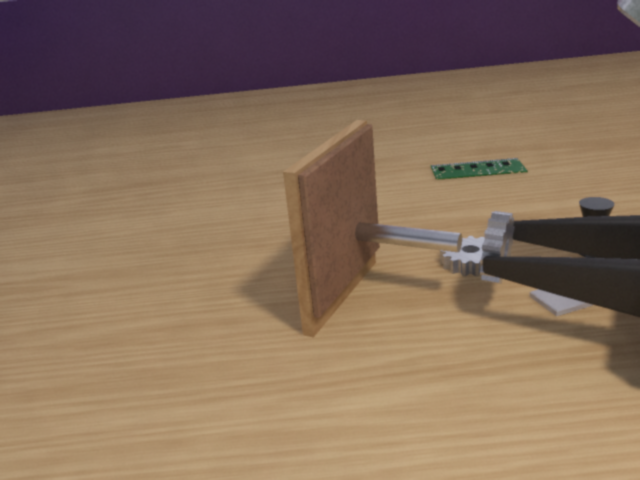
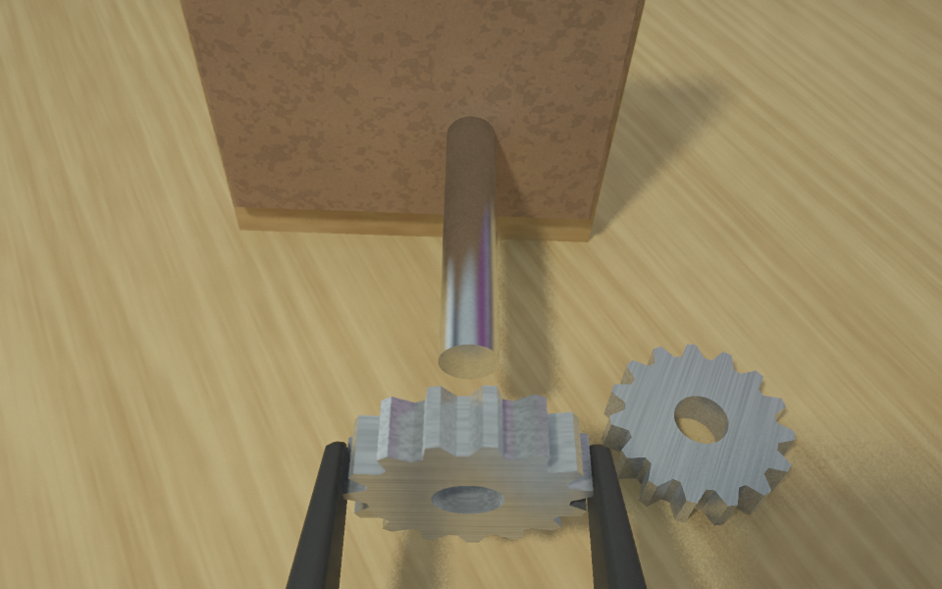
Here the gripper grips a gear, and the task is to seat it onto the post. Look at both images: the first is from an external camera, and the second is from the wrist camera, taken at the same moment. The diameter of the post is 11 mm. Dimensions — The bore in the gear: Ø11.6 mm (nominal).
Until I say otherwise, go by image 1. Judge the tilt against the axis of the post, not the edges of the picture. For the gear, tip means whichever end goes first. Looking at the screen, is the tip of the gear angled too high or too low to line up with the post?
Too high
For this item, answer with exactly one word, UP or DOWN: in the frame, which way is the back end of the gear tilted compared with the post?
DOWN
